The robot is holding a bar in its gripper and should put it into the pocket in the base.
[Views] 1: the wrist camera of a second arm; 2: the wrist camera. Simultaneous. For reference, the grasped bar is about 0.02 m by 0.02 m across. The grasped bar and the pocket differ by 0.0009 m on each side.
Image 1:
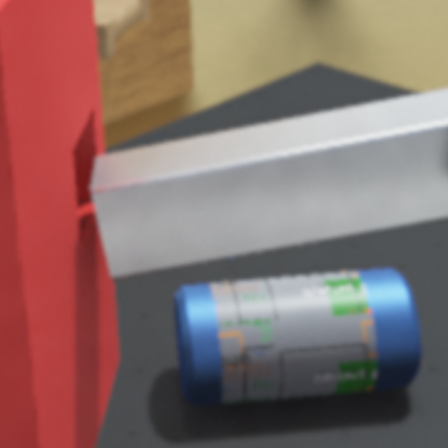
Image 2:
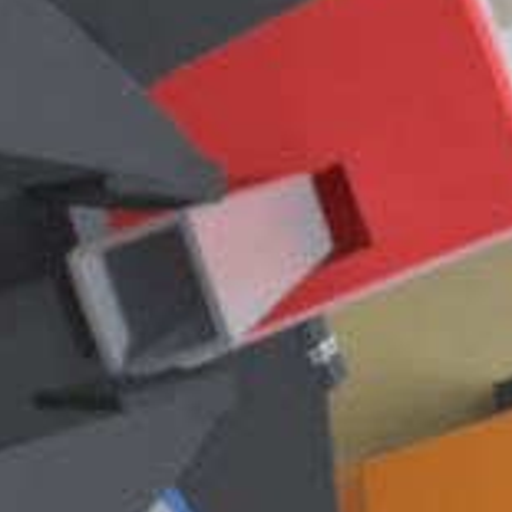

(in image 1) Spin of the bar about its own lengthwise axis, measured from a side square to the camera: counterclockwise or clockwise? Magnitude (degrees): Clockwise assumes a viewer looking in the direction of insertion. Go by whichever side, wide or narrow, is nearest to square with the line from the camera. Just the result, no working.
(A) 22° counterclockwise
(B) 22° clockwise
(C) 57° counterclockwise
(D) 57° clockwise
A

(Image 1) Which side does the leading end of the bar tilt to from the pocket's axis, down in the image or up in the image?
down

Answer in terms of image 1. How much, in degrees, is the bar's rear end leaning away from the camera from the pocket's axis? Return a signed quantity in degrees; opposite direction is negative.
3

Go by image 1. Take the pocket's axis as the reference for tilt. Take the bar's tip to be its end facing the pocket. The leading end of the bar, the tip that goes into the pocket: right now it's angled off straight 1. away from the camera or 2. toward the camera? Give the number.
2

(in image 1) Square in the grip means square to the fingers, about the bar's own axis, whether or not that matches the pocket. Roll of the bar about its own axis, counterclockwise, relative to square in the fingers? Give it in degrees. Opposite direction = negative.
14

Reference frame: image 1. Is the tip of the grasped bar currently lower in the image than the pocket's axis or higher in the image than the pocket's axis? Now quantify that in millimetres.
8.0 mm lower

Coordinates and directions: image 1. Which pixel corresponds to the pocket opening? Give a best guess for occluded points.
[87, 176]

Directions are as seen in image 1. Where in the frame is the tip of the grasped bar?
[104, 216]

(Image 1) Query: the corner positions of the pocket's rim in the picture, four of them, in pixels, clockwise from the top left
[93, 106], [100, 199], [80, 250], [72, 150]

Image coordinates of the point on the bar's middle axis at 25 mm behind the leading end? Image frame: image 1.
[224, 194]

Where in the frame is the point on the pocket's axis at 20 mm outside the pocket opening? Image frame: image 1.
[184, 178]

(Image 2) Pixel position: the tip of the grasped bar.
[281, 223]

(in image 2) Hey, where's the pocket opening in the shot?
[318, 219]

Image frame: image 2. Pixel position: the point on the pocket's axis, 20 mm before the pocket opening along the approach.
[284, 223]

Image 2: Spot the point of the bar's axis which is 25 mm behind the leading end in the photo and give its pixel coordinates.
[255, 237]

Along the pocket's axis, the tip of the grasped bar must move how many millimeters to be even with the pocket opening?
3.5 mm

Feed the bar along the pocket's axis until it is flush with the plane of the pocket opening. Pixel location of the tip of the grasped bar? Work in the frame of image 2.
[287, 223]

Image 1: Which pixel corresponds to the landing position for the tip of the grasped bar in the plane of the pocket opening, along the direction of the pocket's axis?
[87, 216]

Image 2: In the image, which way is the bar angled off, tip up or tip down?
Tip up

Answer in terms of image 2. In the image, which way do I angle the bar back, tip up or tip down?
Tip down

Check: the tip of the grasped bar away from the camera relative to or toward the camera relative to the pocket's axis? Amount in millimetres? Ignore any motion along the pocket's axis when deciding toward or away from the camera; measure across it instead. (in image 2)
8.2 mm away

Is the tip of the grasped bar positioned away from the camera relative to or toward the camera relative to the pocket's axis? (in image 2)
away
